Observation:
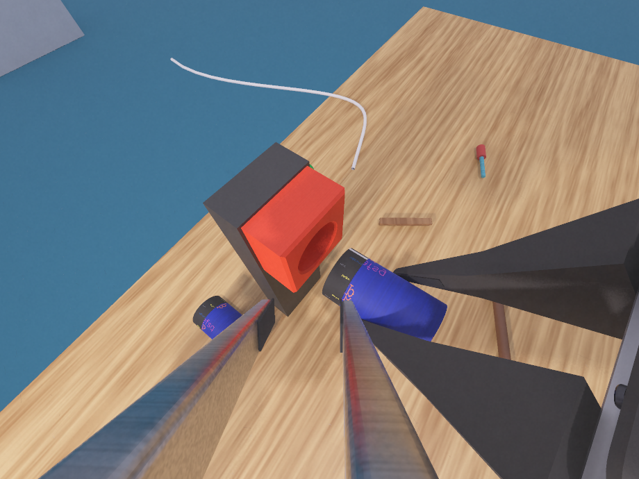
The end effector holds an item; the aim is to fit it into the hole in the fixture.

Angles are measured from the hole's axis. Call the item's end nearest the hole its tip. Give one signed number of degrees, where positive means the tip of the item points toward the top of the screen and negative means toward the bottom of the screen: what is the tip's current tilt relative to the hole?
-3
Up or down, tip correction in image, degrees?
Up 3°
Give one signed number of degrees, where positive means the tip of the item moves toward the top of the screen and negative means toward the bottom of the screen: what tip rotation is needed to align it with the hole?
3
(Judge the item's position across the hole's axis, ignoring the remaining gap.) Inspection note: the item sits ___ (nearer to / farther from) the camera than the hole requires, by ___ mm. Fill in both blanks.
Farther from, 13.0 mm
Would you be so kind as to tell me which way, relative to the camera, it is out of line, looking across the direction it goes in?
Away from the camera
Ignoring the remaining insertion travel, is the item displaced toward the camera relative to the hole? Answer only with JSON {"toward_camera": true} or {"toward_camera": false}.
{"toward_camera": false}
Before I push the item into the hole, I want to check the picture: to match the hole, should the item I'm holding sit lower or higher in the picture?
higher
